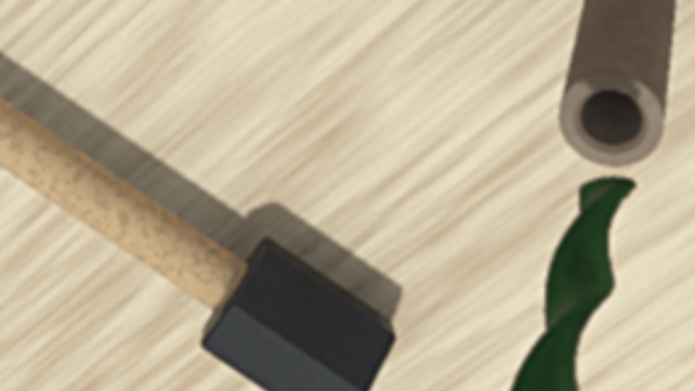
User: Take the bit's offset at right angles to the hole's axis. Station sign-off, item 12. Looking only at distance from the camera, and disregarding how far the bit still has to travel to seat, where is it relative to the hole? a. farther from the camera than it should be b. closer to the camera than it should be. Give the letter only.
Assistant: a
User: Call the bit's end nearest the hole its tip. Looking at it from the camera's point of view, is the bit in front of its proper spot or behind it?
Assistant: behind
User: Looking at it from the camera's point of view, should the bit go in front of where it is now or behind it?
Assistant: front
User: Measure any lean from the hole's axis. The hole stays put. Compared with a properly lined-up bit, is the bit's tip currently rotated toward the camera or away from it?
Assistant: The tip is rotated 6° toward the camera.
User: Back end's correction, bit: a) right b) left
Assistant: a
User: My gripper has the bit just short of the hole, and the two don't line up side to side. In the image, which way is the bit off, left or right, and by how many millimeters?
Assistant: Right, 0.7 mm
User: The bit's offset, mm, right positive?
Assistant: 0.7 mm
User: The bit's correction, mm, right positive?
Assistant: -0.7 mm
